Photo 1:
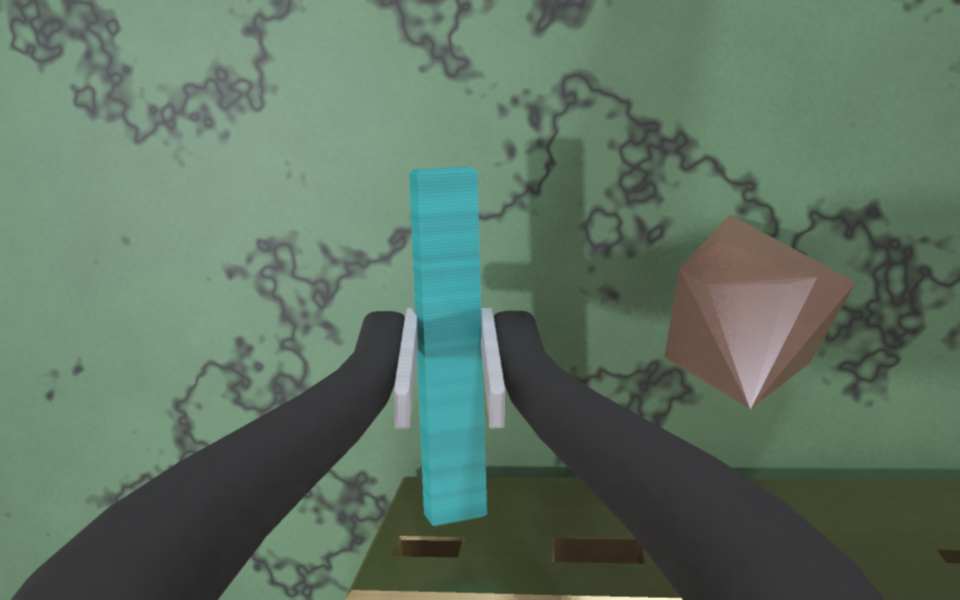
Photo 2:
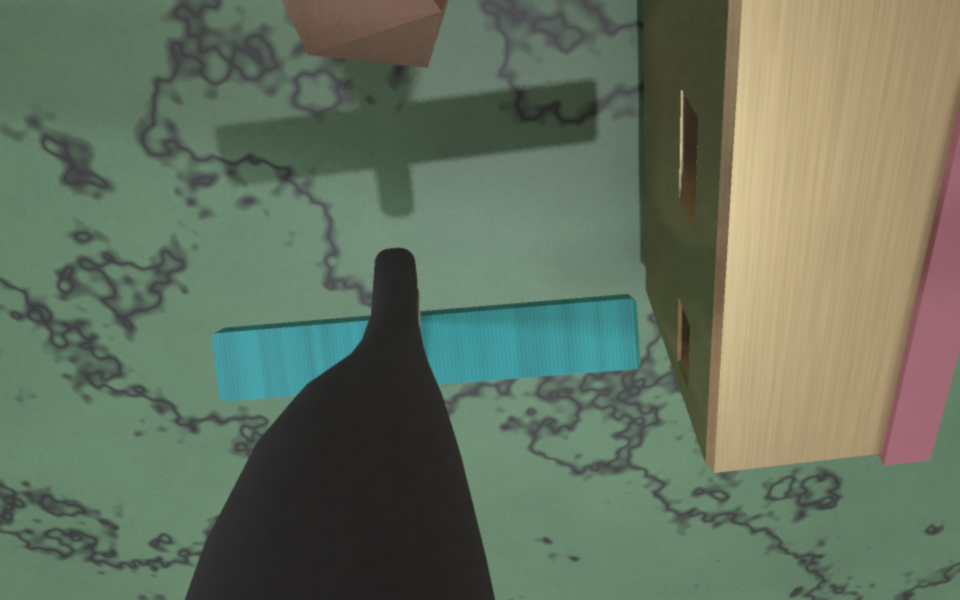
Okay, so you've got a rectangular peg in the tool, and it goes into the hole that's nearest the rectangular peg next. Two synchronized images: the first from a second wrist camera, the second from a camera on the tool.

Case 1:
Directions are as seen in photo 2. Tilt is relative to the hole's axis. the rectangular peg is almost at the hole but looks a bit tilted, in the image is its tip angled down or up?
its tip is angled down.
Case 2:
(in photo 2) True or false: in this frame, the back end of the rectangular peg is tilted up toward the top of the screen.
True
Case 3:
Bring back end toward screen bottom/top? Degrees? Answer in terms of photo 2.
Toward screen bottom, 2°
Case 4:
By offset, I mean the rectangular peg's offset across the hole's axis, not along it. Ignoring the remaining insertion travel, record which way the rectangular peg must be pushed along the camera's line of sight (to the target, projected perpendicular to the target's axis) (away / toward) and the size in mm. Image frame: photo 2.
Away, 5.5 mm
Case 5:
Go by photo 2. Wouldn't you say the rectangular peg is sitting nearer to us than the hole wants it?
Yes
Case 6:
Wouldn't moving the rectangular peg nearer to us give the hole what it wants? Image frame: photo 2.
No
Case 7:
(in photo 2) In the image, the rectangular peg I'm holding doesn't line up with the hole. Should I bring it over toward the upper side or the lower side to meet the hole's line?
lower
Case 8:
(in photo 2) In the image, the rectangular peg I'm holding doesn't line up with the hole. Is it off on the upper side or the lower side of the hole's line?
upper
